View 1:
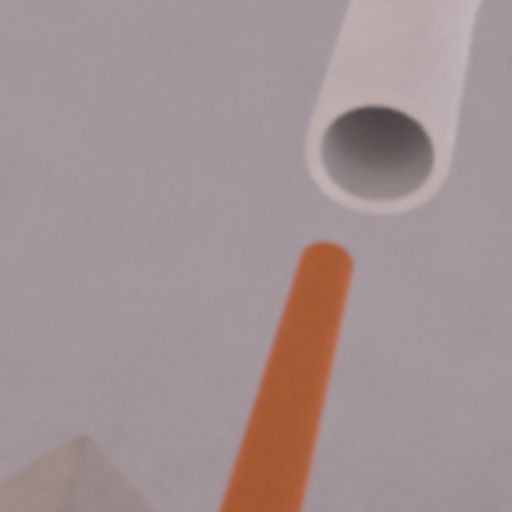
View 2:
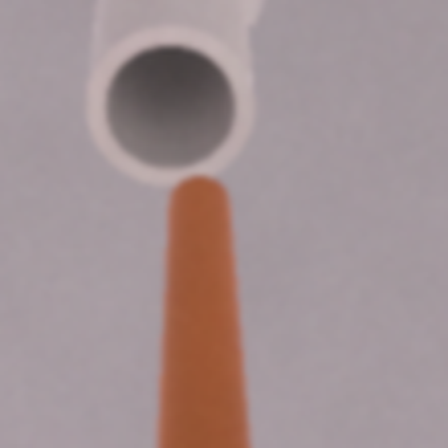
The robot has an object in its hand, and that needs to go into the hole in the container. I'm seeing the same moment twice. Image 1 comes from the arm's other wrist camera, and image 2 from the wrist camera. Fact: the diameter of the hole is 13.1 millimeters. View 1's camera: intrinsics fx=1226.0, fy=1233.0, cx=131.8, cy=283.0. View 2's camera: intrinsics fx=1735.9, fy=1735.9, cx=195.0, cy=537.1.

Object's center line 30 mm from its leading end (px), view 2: (202, 381)
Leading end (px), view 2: (199, 204)
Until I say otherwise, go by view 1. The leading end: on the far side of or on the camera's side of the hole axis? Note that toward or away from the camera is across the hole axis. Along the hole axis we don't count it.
Camera's side
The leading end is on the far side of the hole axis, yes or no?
No
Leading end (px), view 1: (326, 263)
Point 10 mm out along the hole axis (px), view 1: (364, 204)
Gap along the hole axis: 23.2 mm
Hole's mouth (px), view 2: (170, 108)
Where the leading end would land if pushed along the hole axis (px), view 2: (197, 101)
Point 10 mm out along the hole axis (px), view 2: (170, 150)
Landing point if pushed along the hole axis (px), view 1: (359, 139)
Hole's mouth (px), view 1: (376, 155)
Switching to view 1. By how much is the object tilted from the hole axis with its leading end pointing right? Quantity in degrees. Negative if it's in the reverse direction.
0
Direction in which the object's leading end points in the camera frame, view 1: [0.28, -0.62, 0.73]
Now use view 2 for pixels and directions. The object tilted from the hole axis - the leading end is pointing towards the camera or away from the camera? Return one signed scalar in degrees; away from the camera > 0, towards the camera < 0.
0
